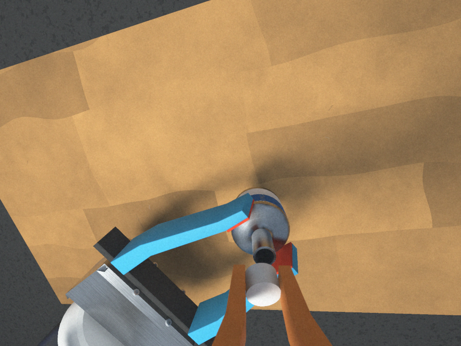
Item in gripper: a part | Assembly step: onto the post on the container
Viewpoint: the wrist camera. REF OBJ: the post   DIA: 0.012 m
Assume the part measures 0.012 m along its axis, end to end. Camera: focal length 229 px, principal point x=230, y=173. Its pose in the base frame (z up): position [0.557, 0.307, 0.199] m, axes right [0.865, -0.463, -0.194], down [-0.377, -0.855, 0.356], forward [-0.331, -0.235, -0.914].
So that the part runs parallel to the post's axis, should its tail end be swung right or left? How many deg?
2° left
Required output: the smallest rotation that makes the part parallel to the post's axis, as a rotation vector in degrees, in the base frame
[-11, 2, 2]
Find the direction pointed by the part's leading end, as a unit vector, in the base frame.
[-0.15, 0.15, -0.98]
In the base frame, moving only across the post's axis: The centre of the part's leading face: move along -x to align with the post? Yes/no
no
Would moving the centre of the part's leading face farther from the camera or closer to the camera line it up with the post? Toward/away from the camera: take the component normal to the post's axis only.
closer
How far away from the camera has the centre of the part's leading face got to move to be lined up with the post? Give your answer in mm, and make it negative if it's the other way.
-6.7
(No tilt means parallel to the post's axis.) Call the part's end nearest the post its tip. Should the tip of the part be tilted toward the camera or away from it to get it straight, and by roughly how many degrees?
Away from the camera, 11°
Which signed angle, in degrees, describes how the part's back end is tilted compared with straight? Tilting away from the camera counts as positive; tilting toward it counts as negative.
+11°
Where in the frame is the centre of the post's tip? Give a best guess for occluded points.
x=264, y=256
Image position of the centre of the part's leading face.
x=260, y=274
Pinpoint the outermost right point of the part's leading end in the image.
x=276, y=272
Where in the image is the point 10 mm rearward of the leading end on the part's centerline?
x=263, y=291
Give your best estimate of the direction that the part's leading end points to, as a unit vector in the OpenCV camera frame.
[-0.01, -0.42, 0.91]
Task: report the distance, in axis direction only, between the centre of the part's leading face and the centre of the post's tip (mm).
4.4
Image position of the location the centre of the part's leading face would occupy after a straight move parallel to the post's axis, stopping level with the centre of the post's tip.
x=259, y=268
